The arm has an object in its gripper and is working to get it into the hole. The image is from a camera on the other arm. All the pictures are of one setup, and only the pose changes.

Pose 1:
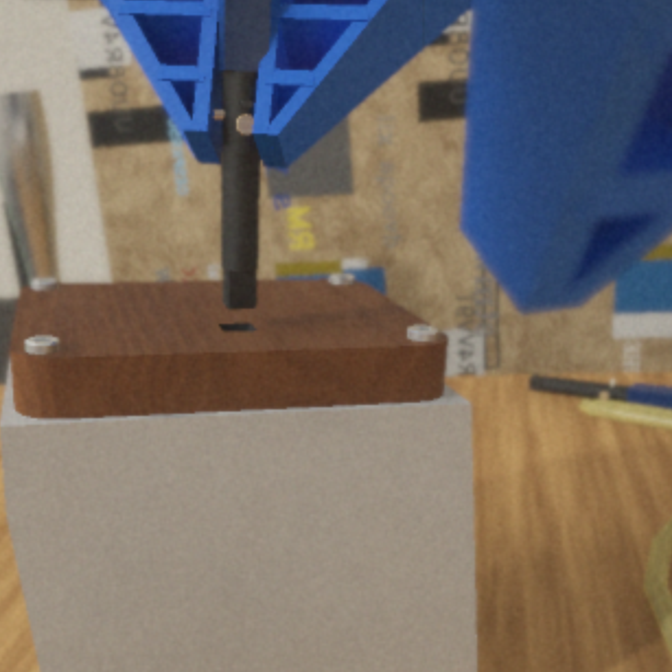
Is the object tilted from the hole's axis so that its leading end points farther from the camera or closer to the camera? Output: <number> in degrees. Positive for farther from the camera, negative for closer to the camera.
0

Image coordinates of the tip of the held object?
(239, 306)

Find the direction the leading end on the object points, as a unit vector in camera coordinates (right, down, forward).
[-0.03, 0.94, 0.33]

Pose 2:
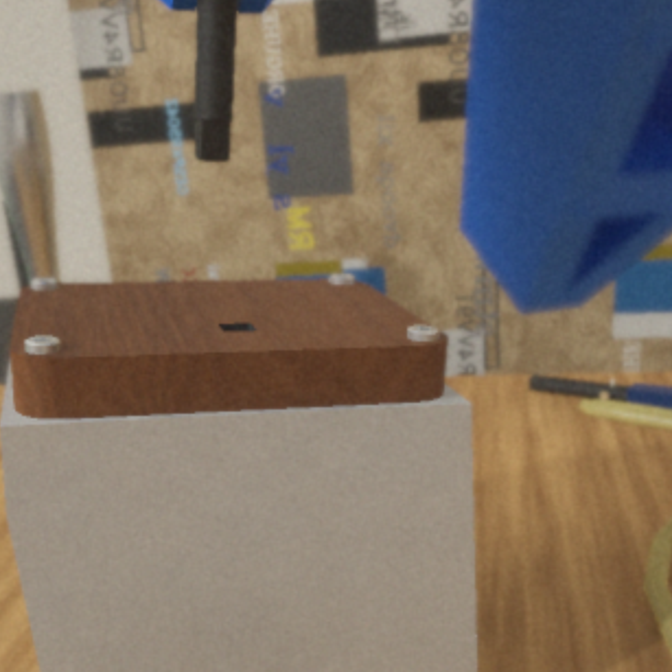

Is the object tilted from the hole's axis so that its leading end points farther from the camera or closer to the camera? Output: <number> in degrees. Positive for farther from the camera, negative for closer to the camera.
-1

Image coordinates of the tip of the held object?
(211, 161)

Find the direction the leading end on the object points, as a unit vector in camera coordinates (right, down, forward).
[-0.06, 0.95, 0.31]

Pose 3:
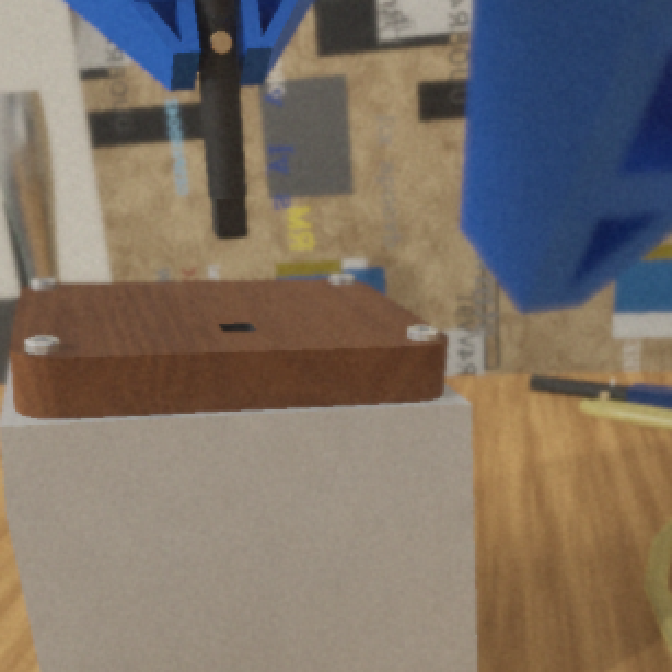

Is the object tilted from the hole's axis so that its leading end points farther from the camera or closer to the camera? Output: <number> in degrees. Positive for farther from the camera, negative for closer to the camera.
4

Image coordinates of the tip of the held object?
(230, 236)

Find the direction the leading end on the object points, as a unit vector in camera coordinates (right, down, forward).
[0.05, 0.92, 0.39]

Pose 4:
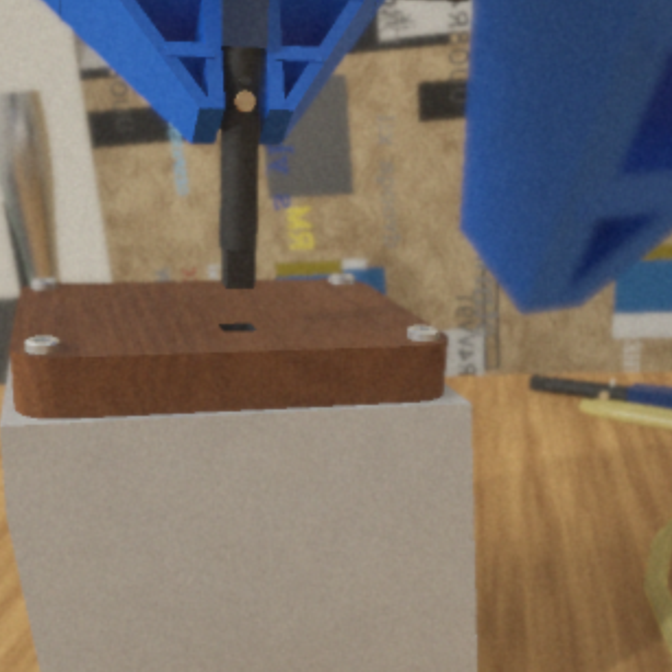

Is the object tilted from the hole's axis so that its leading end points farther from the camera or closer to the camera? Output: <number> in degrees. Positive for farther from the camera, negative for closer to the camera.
0

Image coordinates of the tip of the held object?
(237, 286)

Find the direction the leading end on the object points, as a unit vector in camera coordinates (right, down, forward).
[-0.03, 0.94, 0.33]

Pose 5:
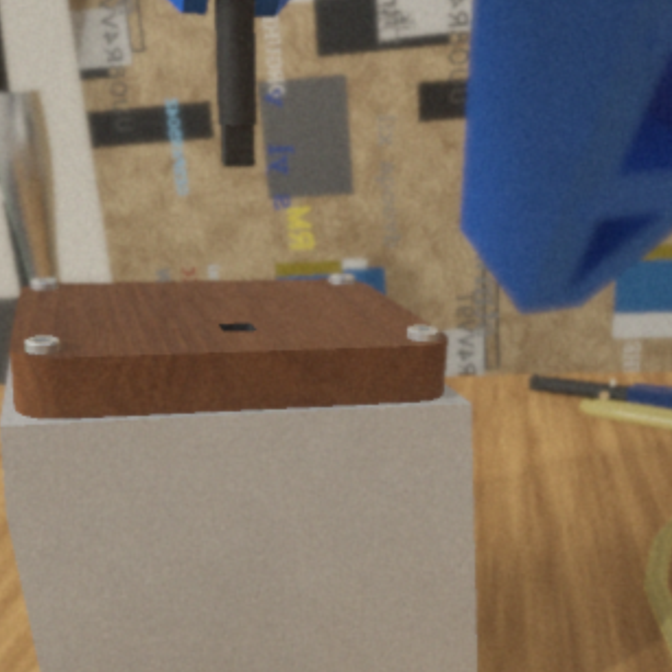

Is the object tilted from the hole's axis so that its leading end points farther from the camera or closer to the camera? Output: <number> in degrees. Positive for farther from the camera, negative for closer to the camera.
1

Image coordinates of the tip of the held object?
(238, 166)

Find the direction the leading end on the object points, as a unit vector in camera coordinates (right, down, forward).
[0.01, 0.94, 0.34]

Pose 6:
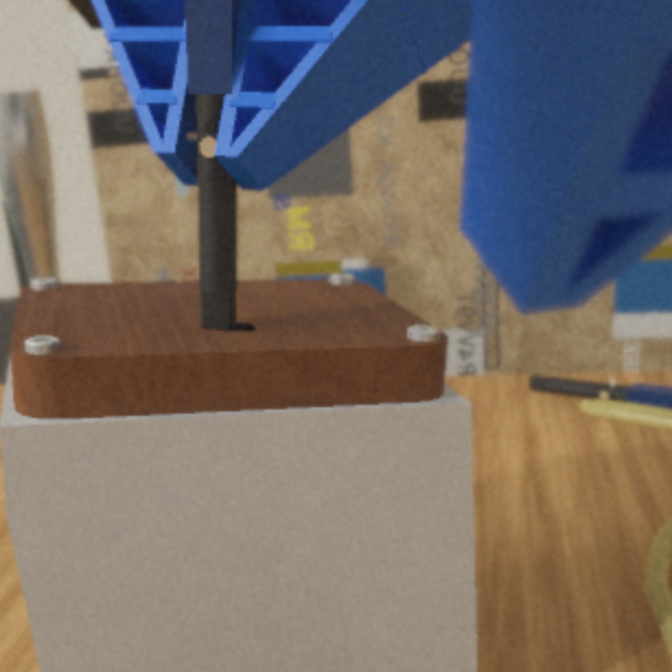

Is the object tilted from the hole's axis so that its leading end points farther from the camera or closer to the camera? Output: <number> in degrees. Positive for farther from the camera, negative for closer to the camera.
0

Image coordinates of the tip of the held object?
(219, 326)

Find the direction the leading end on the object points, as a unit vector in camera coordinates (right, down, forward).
[-0.01, 0.94, 0.33]

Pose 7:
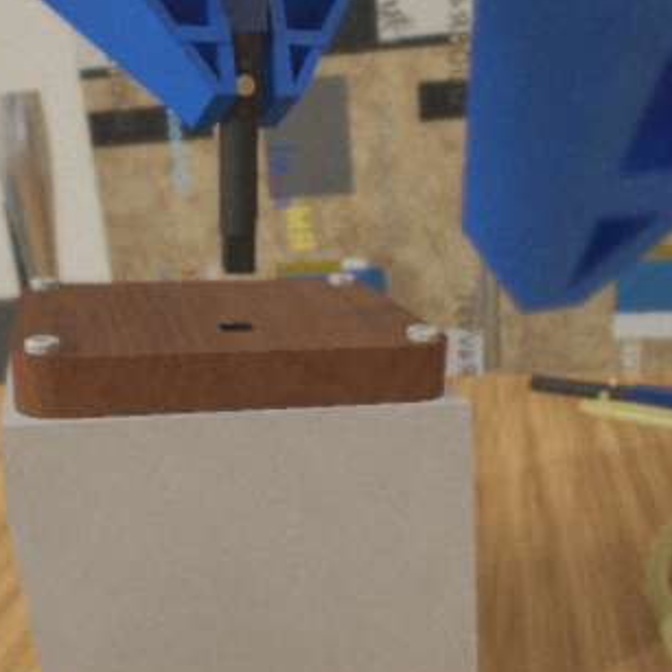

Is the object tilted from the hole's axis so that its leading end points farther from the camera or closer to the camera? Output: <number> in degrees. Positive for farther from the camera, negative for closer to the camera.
0

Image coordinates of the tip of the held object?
(238, 272)

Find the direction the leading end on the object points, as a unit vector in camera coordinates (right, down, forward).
[-0.02, 0.94, 0.33]

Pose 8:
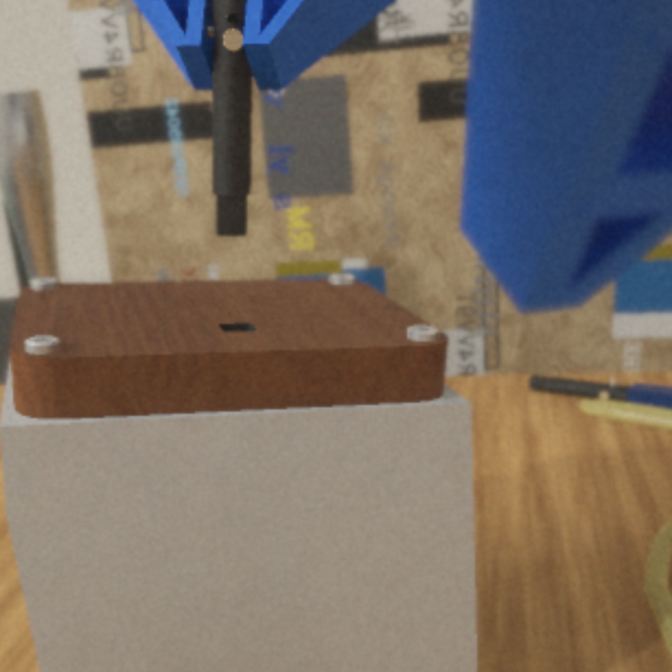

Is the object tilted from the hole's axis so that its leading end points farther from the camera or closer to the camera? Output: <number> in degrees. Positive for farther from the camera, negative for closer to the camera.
0

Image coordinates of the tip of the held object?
(231, 234)

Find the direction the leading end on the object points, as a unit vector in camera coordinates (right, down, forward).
[-0.03, 0.94, 0.33]
